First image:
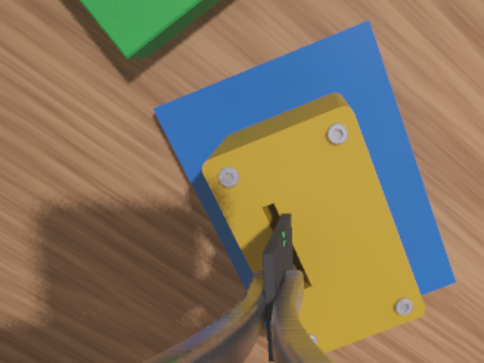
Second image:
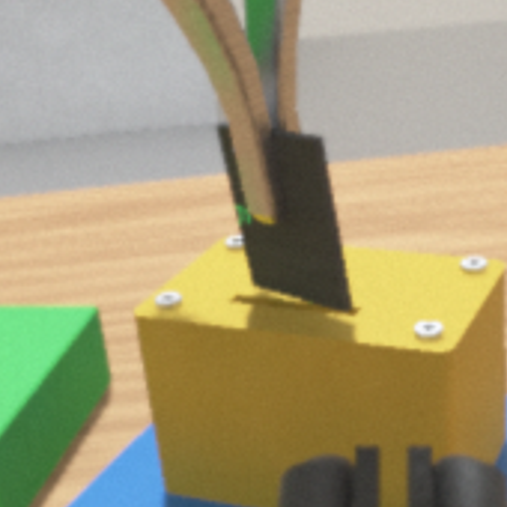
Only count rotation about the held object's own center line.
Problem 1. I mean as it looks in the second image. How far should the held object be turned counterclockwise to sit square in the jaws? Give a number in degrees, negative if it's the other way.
0
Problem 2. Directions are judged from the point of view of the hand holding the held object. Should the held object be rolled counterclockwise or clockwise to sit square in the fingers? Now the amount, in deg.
0°
